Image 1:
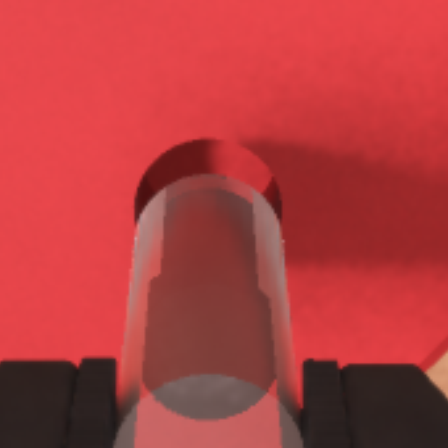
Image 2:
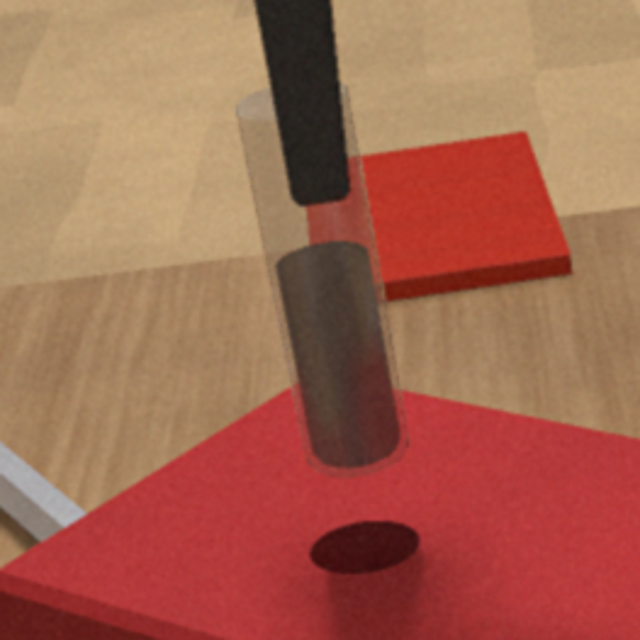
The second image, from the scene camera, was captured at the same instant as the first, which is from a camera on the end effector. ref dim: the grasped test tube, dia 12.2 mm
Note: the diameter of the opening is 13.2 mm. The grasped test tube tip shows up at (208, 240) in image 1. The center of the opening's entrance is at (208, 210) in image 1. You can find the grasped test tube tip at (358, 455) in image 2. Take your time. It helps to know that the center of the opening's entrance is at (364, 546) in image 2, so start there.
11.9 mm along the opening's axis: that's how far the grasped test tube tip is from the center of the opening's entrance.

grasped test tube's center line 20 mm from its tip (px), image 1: (208, 330)
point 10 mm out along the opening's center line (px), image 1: (207, 244)
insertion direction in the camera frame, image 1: [-0.03, -0.20, 0.98]
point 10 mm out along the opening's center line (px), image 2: (353, 470)
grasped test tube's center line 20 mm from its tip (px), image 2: (328, 295)
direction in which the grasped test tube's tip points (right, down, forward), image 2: [0.16, 0.85, 0.49]
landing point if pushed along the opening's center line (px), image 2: (372, 545)
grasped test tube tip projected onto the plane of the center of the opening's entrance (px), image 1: (209, 200)
